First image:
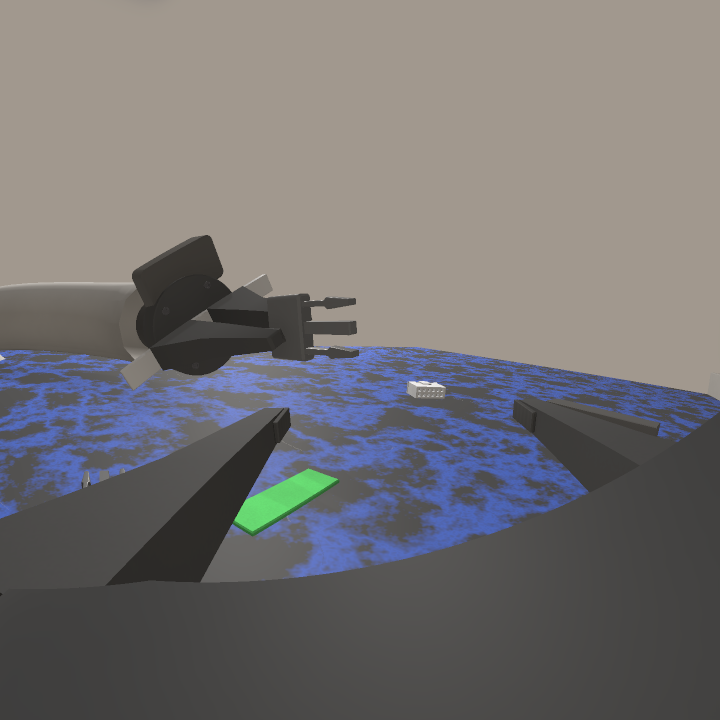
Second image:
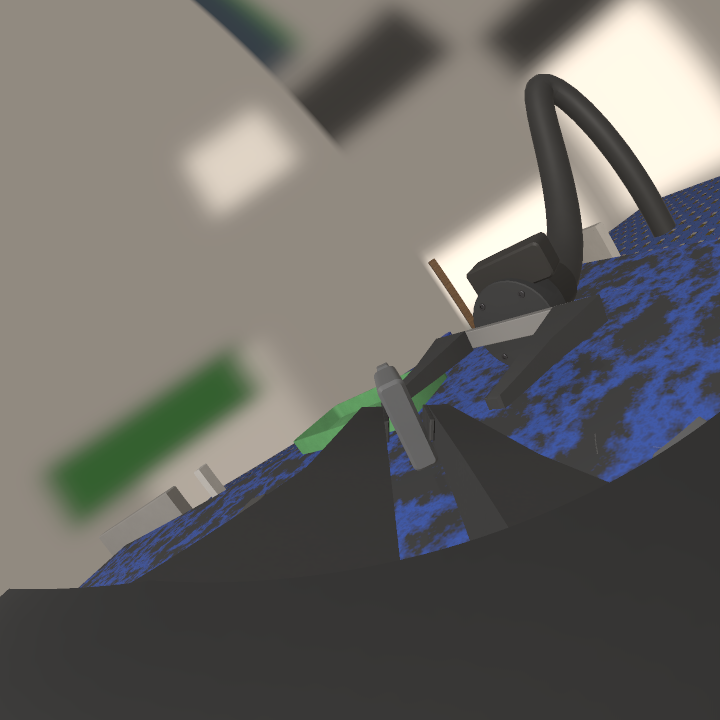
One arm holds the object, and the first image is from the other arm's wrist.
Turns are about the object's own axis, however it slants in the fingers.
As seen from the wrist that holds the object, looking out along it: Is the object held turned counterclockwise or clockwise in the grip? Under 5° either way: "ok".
counterclockwise

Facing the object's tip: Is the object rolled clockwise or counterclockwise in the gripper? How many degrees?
clockwise, 24°

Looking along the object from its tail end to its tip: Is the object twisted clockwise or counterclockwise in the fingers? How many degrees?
counterclockwise, 24°

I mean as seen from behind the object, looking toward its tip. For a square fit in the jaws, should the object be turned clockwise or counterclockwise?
clockwise
